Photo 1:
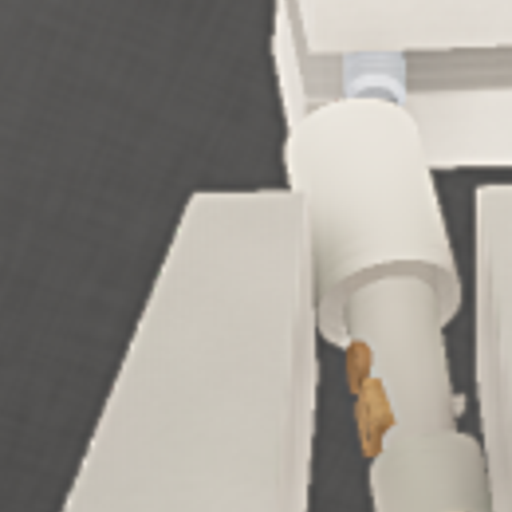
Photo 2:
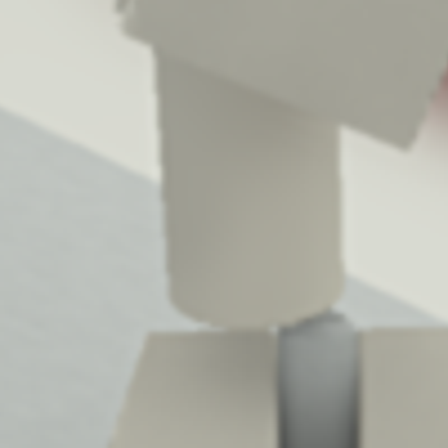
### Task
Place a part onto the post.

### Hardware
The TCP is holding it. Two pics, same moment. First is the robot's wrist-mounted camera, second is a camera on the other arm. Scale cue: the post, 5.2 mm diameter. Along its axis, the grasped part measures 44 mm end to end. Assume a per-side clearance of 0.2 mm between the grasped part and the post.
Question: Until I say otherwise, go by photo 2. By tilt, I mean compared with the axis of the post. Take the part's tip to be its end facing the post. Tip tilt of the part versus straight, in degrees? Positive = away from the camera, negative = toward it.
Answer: +10°

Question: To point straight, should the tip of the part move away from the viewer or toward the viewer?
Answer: toward

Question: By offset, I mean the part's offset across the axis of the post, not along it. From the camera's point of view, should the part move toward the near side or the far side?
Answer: Toward the near side.

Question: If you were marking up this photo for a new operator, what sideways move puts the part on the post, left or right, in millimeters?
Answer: Right, 3.9 mm

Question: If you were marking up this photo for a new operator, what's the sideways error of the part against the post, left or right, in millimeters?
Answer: Left, 3.9 mm

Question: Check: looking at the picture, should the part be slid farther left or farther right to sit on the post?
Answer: Farther right
